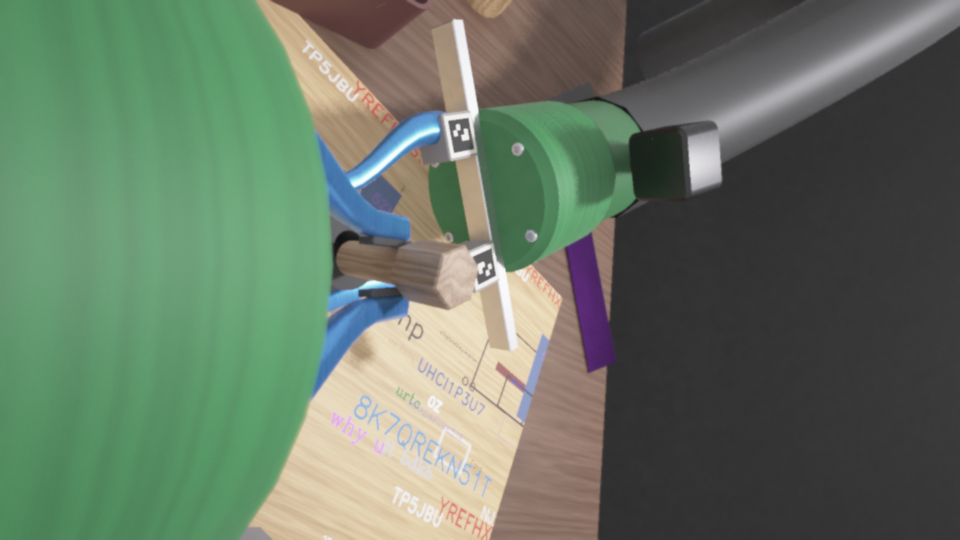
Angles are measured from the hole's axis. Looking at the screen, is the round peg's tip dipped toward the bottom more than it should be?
No
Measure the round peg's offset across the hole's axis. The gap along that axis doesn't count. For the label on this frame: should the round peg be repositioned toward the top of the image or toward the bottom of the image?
Top
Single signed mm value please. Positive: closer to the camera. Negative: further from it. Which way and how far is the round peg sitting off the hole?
1
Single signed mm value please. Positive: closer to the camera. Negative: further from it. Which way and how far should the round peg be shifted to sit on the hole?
-1
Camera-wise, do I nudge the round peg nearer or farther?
farther
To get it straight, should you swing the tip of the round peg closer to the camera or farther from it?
closer
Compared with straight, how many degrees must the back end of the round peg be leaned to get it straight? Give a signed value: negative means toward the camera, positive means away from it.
+2°
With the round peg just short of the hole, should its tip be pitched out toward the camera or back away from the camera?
Out toward the camera
